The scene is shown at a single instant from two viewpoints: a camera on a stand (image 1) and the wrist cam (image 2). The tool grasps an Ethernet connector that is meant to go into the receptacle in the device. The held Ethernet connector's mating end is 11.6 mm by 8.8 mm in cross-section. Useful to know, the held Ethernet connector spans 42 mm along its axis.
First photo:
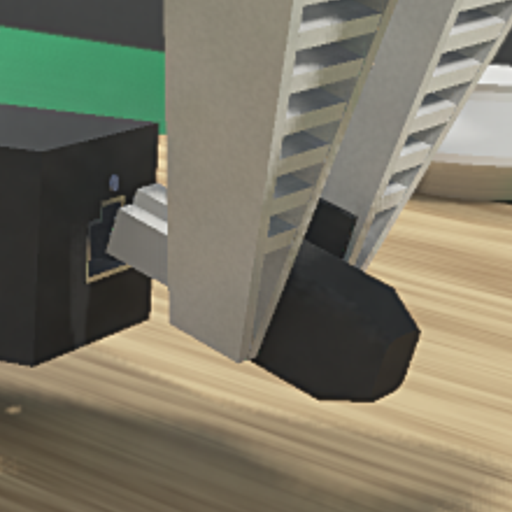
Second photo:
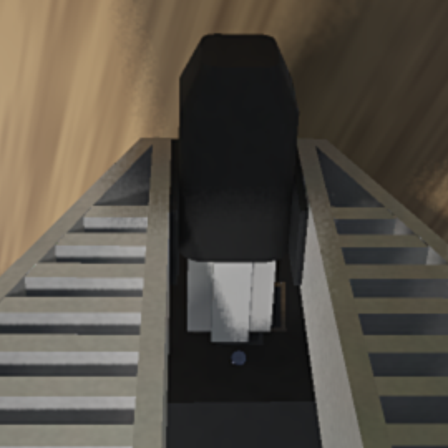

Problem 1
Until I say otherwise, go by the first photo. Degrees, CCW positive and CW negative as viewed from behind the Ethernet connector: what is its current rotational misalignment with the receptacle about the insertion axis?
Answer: 4.2°
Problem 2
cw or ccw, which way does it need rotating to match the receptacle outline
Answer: cw
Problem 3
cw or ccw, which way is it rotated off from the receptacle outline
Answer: ccw
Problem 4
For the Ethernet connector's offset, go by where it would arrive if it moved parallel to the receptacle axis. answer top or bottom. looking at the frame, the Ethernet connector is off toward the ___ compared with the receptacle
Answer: top
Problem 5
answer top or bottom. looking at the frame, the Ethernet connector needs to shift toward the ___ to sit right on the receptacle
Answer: bottom
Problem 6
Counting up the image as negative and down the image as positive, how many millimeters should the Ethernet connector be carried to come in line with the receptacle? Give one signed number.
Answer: +3.6 mm
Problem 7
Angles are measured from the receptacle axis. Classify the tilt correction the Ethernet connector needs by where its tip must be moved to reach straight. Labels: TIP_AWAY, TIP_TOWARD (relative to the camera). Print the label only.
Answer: TIP_TOWARD
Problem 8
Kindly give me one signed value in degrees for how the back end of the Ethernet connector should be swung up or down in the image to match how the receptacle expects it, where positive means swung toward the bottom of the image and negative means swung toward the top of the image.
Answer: -18.4°
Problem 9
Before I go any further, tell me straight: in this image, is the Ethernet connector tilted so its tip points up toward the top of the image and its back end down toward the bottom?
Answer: Yes
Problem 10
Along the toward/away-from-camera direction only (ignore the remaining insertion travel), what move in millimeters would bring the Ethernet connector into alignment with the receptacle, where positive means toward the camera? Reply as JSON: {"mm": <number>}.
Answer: {"mm": 0.6}
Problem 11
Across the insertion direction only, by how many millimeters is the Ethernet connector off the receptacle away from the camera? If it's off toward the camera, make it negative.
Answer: +0.6 mm
